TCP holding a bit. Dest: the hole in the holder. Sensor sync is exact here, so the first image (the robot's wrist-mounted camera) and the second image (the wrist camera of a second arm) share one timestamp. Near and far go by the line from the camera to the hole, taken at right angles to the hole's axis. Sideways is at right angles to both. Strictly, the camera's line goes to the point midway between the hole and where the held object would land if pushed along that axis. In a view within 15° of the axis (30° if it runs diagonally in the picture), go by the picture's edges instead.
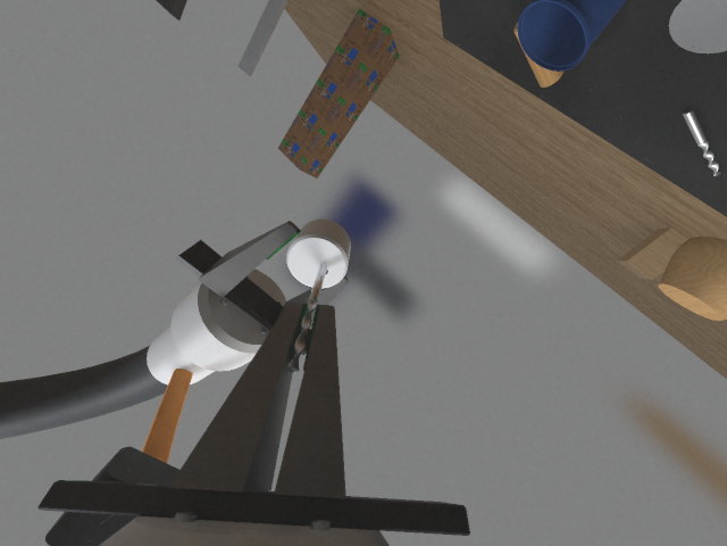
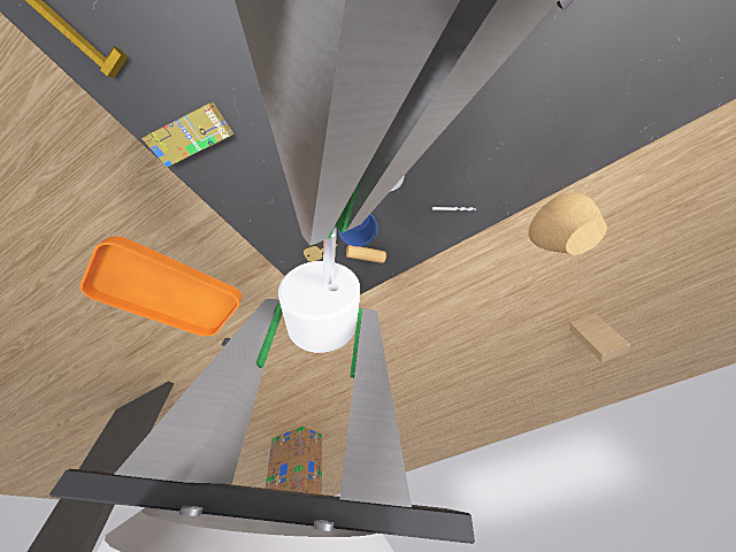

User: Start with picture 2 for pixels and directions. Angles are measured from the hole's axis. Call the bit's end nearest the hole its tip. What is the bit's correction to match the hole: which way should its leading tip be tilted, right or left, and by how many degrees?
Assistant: Right, 3 degrees
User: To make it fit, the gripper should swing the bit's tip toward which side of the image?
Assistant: Right
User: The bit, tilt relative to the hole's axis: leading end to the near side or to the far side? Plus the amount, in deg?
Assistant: Far side, 6 degrees
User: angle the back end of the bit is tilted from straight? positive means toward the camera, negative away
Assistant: +6°
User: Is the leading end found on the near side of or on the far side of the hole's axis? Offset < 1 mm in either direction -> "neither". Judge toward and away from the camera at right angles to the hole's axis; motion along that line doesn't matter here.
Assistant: Far side
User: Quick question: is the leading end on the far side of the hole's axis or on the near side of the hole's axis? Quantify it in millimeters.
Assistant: Far side, 3 mm
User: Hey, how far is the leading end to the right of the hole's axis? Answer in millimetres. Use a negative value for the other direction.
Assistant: -2
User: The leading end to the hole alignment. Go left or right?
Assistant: Right
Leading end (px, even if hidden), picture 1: x=323, y=266
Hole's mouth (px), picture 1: x=323, y=271
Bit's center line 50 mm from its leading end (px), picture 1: x=303, y=335
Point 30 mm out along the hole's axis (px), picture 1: x=313, y=302
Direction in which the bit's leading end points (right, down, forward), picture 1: [0.05, -0.62, 0.78]
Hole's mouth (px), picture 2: x=333, y=287
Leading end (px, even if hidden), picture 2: x=328, y=281
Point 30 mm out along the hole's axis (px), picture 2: x=331, y=231
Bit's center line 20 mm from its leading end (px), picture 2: x=329, y=250
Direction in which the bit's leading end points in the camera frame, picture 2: [-0.15, 0.64, 0.76]
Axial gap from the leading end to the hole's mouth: 1 mm
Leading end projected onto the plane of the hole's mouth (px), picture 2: x=328, y=282
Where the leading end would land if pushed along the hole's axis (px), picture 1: x=323, y=265
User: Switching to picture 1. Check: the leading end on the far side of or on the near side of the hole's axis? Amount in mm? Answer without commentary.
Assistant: Near side, 4 mm
